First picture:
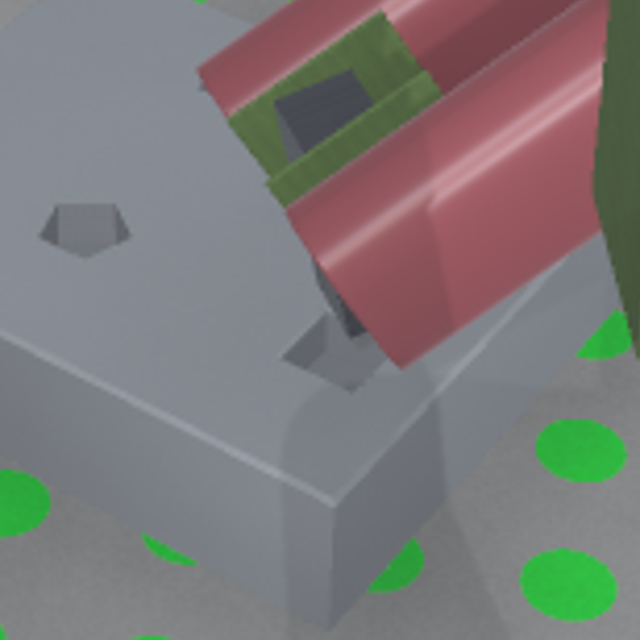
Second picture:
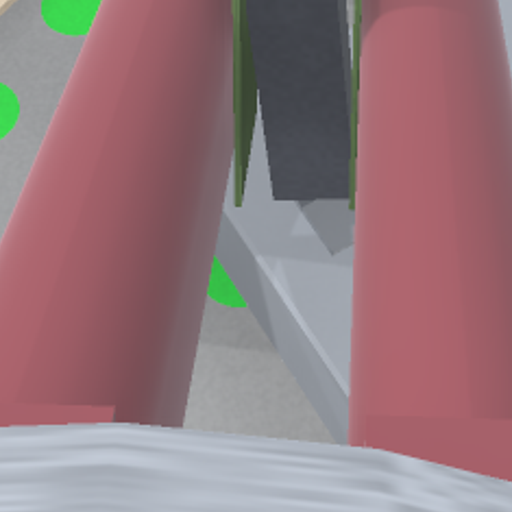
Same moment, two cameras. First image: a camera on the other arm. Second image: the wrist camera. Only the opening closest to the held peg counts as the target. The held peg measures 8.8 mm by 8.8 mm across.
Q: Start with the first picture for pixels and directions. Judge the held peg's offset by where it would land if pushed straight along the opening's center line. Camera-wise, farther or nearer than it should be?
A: Nearer

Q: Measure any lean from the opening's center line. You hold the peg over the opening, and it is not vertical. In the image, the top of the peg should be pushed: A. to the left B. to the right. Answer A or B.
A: B

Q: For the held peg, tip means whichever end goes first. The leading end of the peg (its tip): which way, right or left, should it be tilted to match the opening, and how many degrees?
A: Left, 10.3°

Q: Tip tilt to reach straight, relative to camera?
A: 10.1° toward the camera.

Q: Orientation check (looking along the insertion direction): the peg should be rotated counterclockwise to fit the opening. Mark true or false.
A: True

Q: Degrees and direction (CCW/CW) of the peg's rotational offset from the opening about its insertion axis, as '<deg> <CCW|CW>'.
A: 34.3 CW

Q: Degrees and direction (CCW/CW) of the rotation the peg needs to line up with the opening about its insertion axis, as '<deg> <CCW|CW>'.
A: 34.3 CCW

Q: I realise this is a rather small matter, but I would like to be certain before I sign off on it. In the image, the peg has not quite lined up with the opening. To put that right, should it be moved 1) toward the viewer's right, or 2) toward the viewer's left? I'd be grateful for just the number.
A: 2

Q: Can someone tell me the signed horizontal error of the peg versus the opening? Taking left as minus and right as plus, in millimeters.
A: +3 mm

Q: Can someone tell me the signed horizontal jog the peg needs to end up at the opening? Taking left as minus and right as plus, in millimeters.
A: -3 mm
